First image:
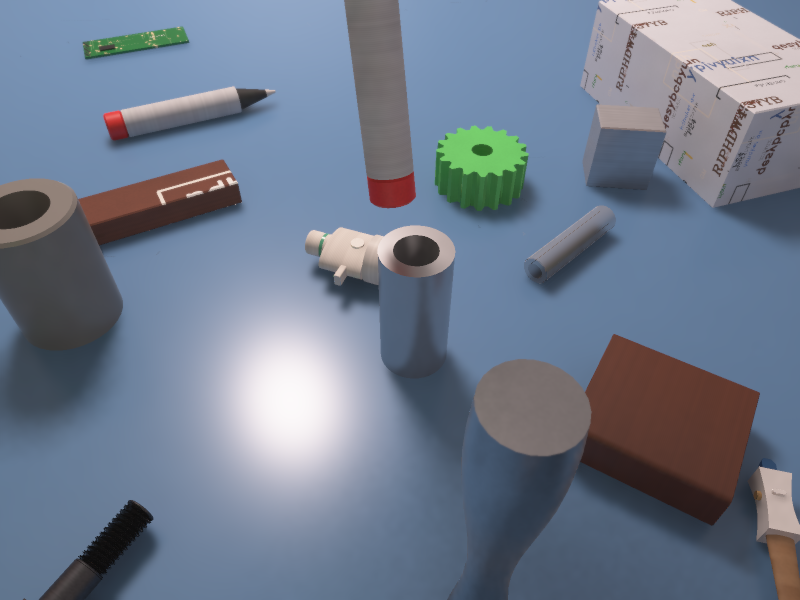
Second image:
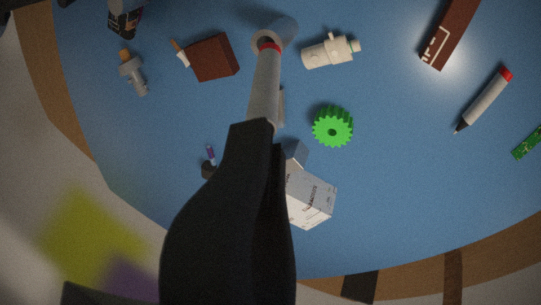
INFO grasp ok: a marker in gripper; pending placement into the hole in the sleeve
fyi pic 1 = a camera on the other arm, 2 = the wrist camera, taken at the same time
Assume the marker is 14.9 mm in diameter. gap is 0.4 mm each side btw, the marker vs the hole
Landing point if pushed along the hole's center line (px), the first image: [393, 239]

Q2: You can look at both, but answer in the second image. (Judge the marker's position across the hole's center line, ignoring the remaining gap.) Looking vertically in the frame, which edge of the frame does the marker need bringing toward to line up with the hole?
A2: The bottom edge

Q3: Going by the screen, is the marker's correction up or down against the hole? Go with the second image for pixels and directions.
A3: The correction is down on the screen.
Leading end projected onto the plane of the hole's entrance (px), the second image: [277, 43]
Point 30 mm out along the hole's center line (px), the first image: [418, 175]
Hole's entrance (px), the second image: [266, 45]

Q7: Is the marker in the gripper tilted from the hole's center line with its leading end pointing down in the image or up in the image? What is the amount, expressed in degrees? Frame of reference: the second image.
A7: 6° up

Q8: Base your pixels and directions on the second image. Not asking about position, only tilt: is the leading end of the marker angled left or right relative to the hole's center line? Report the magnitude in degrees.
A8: 16° left
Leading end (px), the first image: [393, 200]
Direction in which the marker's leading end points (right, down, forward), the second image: [0.06, -0.80, 0.60]
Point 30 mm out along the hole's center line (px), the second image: [250, 60]
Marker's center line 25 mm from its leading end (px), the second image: [267, 70]
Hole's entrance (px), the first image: [416, 250]
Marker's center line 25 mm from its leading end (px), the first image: [384, 122]

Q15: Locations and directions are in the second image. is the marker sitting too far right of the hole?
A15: yes

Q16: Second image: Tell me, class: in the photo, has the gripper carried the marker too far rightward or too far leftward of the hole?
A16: It has carried it too far rightward.
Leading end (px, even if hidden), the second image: [270, 51]

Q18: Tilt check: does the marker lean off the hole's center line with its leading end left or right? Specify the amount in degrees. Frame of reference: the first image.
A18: 6° right

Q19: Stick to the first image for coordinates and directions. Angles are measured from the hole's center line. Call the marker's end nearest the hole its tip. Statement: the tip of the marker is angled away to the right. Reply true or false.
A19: true
